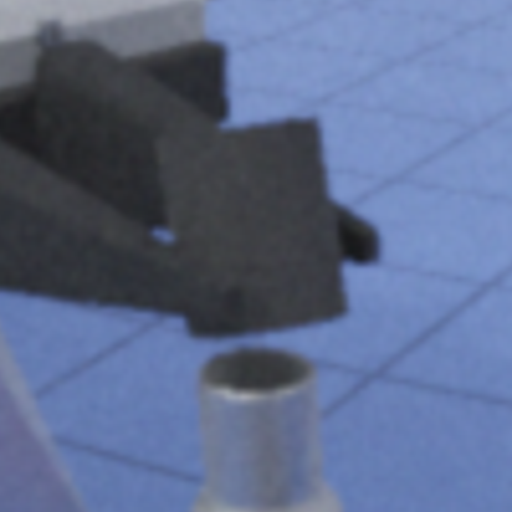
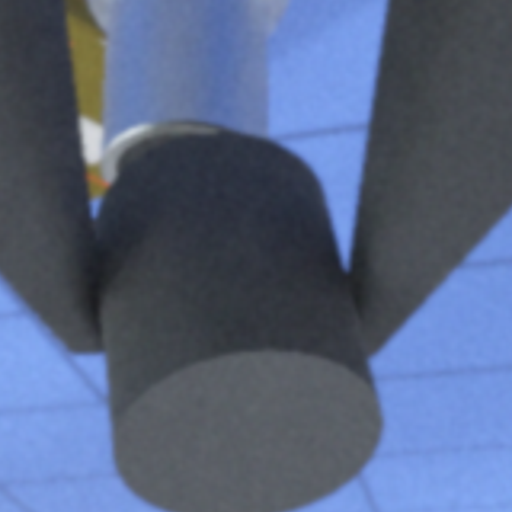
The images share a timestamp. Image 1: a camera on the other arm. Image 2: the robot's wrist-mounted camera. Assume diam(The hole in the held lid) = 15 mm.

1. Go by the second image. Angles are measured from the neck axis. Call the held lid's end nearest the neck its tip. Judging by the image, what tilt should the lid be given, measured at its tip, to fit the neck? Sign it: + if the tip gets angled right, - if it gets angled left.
7°

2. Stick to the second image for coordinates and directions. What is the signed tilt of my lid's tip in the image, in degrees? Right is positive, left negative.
-7°

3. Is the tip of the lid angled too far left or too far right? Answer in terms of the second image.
Too far left

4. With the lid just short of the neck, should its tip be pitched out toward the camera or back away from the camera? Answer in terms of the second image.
Out toward the camera

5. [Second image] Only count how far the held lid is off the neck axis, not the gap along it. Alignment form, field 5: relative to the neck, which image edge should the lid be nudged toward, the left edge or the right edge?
Left edge

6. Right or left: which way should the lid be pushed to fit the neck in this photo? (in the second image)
It should be pushed to the left.

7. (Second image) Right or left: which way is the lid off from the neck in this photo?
It's off to the right.
